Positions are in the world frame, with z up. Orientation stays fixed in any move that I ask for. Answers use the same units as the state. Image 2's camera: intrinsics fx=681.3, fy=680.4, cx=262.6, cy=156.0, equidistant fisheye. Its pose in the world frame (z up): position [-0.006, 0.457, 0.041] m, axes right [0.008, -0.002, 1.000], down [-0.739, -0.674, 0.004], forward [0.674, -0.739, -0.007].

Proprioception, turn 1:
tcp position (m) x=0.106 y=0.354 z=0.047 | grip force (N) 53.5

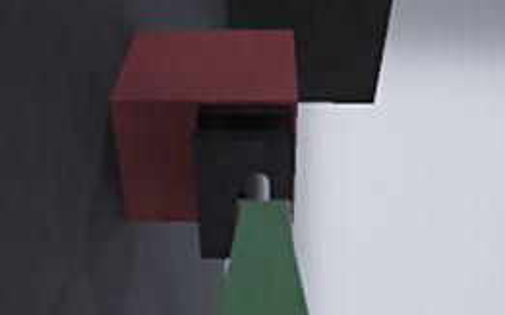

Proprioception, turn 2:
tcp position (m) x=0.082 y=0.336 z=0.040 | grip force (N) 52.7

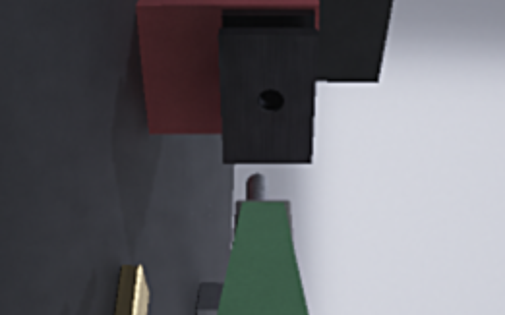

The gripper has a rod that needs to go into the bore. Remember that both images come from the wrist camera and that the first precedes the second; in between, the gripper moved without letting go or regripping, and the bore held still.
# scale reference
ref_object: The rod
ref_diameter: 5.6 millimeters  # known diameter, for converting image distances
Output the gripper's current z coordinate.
0.040 m
